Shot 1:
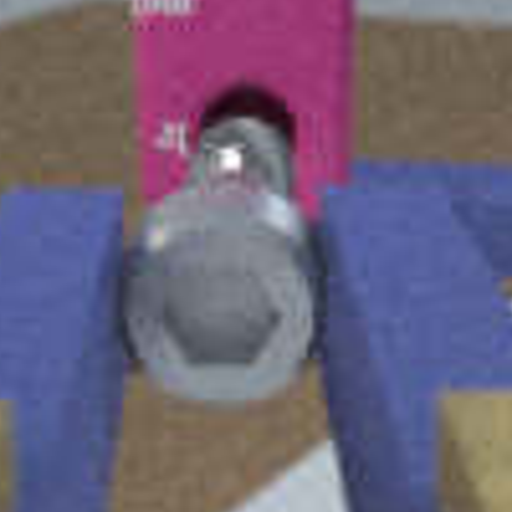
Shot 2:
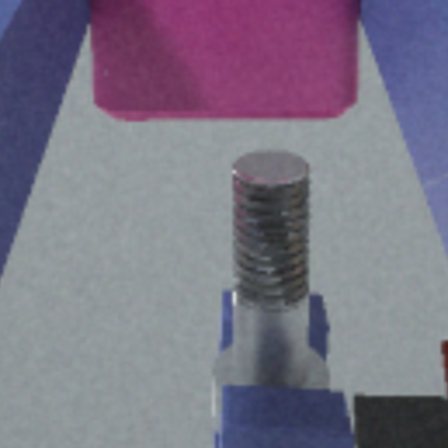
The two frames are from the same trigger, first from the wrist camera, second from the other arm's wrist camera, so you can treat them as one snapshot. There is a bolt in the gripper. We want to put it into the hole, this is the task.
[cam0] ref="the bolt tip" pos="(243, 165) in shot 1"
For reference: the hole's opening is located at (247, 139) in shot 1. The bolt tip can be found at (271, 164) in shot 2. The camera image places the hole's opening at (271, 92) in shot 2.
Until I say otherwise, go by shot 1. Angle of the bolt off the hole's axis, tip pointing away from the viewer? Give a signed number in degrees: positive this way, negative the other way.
0

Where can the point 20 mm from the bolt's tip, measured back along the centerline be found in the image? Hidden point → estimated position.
(234, 222)

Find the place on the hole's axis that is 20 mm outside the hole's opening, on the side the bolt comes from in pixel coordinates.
(239, 189)

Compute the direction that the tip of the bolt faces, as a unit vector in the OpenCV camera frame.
[0.07, -0.42, 0.90]

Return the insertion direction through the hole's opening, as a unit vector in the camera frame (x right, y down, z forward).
[0.07, -0.42, 0.90]

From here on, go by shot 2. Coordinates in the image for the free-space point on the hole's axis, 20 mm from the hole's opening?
(271, 217)

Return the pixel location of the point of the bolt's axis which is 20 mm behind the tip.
(271, 285)

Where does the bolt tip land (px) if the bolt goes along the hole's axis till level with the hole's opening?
(271, 92)

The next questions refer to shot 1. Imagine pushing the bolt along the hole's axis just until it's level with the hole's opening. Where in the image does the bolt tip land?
(247, 139)
